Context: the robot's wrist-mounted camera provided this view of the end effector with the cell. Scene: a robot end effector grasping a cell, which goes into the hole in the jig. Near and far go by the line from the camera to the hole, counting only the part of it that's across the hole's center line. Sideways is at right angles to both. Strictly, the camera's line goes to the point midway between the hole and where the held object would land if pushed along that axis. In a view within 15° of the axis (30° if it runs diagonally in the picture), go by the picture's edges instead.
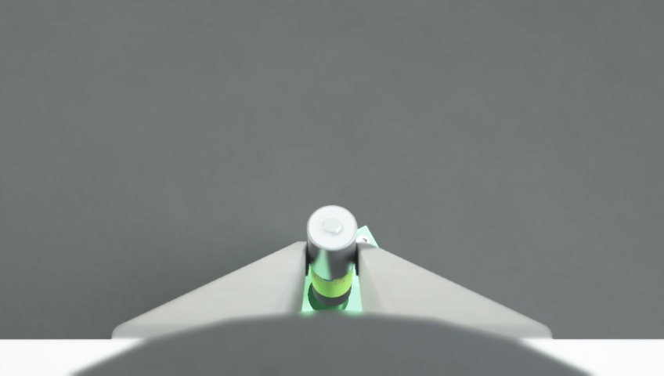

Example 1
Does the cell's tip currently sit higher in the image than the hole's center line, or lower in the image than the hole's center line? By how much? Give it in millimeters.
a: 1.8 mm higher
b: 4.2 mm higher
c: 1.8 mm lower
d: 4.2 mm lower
a
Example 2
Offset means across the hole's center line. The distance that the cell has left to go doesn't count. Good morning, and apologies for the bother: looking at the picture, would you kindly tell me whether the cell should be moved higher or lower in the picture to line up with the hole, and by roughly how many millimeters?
Lower, by 1.8 mm
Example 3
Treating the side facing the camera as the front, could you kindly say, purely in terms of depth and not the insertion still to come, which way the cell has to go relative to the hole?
Toward the front
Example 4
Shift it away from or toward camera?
Toward
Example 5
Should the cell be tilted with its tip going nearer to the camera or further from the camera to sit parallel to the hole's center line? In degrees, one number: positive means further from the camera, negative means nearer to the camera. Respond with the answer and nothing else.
-12.3
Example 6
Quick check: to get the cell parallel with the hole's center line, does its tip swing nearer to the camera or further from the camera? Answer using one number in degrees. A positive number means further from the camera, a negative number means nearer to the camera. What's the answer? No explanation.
-12.3
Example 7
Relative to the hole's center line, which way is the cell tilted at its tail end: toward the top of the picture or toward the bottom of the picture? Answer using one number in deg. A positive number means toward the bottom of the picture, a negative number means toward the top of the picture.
-17.1
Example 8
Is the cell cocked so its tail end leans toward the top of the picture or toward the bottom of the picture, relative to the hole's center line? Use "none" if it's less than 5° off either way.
Up
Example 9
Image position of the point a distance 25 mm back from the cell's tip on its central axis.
[332, 261]
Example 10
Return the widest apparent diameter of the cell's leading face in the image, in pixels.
39
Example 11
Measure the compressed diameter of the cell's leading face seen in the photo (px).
37
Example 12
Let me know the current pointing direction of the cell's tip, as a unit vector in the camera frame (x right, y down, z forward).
[0.00, 0.52, 0.86]
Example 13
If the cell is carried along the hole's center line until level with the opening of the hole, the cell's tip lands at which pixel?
[328, 289]
